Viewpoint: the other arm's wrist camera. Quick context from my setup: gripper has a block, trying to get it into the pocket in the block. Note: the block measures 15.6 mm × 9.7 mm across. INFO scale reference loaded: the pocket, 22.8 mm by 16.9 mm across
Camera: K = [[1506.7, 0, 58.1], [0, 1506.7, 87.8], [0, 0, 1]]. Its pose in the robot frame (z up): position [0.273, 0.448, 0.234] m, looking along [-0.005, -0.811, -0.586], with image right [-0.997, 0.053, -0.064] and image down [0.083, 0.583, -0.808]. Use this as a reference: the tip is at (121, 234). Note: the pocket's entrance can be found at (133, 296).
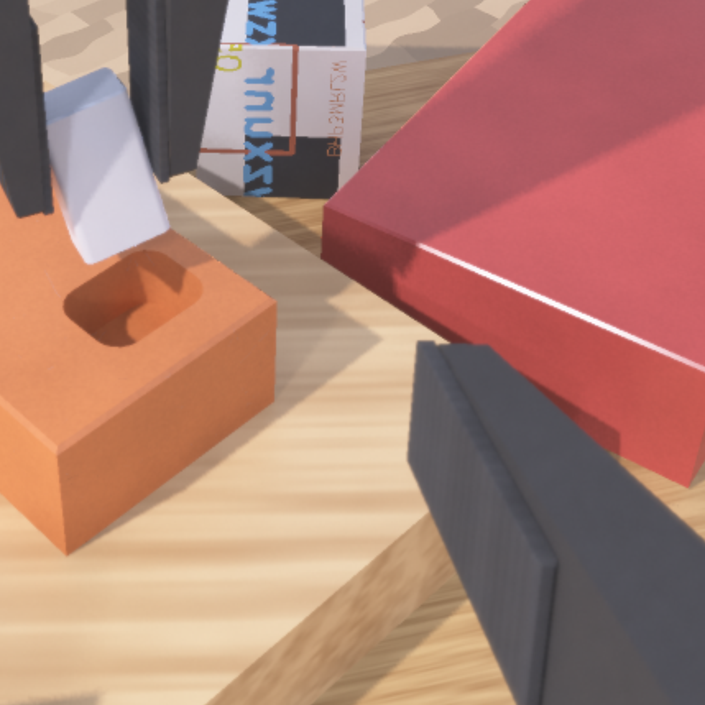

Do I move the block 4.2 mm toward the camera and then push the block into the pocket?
Not yet. Tilt the block's tail end 13° right and 5° toward the camera, pivoting on its tip. Twist it 21° counterclockwise, as seen from its tail end. Then make that move, and slide it straight in.
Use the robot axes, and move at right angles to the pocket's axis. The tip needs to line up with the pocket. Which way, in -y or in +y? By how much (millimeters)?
+y, 4.2 mm
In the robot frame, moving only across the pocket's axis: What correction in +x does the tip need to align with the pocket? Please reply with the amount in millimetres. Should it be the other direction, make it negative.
-1.2
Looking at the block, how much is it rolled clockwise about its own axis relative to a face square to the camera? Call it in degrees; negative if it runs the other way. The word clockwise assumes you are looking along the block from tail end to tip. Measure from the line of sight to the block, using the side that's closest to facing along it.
-9
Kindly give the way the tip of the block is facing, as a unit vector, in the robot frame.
[-0.22, 0.10, -0.97]
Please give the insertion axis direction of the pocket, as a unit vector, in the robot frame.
[0.00, 0.00, -1.00]
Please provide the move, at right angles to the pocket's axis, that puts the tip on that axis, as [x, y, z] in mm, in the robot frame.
[-1.2, 4.2, 0.0]
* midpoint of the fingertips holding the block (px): (94, 176)
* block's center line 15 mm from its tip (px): (97, 164)
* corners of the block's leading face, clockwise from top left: (73, 239), (151, 204), (169, 230), (89, 265)
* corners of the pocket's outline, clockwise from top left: (50, 304), (148, 242), (215, 289), (116, 356)
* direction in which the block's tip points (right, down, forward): [0.28, 0.82, 0.49]
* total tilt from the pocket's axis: 14°
